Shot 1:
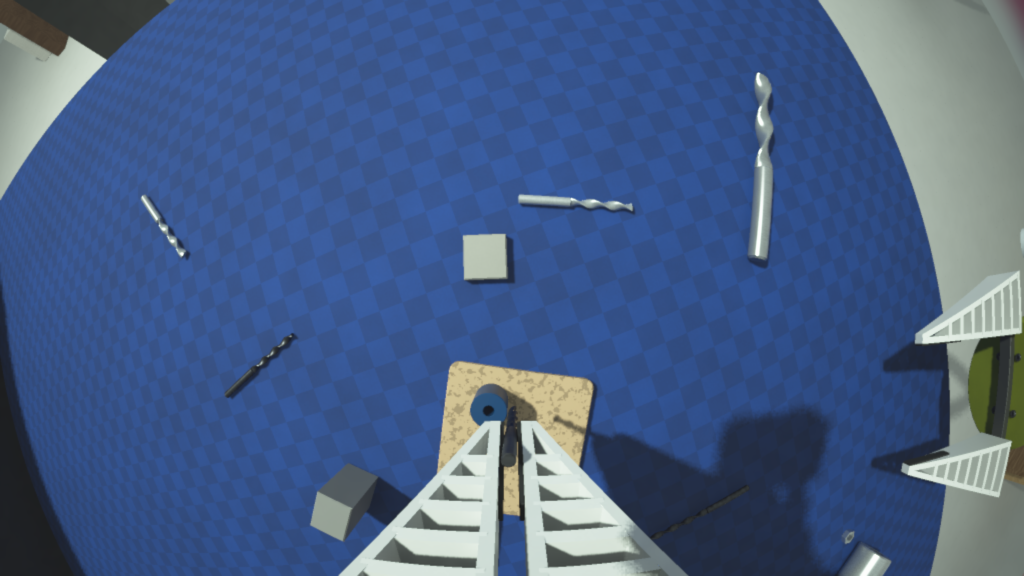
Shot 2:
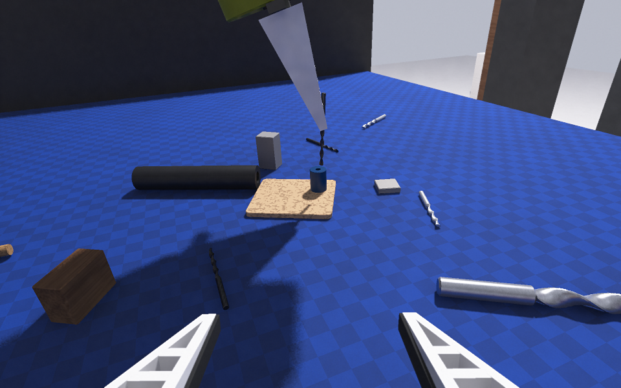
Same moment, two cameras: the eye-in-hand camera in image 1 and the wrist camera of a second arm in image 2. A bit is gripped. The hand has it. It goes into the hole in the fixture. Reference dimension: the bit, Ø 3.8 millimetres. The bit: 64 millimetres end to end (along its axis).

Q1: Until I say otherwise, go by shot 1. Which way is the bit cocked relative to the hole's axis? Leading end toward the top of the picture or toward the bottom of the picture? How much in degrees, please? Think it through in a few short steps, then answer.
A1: Leading end at x=513, y=409
50 mm back along its center line: x=510, y=445
If it were straight, that would be at x=513, y=455
The difference has a component of 10.1 px toward the top of the picture
At about 3.33 px/mm, that's 10.1 / 3.33 = 3.0 mm
Its tail end leans asin(3.0 / 50) = 3° that way, so its leading end points toward the bottom of the picture
So: Down, 3°
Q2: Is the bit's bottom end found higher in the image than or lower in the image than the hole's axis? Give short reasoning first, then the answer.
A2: Leading end at x=513, y=409, hole at x=488, y=411
Gap along the axis ≈ 8.5 mm
Pushed straight in, it lands at x=513, y=404
Its miss has a component of 6.5 px toward the top of the picture
Scale that way ≈ 2.29 px/mm
Offset = 6.5 / 2.29 = 2.8 mm
So: Higher
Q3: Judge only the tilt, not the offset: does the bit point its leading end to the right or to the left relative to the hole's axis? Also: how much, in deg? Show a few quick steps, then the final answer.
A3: Leading end at x=513, y=409
50 mm back along its center line: x=510, y=445
If it were straight, that would be at x=513, y=455
The difference has a component of 3.1 px to the left
At about 3.65 px/mm, that's 3.1 / 3.65 = 0.8 mm
Its tail end leans asin(0.8 / 50) = 1° that way, so its leading end points to the right
So: Right, 1°
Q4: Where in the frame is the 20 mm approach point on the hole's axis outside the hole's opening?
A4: x=485, y=424
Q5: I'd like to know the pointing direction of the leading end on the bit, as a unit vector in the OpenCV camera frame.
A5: [0.02, 0.11, 0.99]
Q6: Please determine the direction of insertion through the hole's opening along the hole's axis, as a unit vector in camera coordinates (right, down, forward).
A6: [0.01, 0.05, 1.00]
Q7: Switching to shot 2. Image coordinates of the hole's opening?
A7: x=317, y=169
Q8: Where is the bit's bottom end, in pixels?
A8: x=321, y=165
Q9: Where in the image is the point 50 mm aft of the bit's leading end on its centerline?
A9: x=323, y=109
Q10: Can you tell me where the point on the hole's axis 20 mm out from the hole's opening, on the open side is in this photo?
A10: x=317, y=149
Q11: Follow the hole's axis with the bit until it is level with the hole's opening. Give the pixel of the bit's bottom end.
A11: x=321, y=173
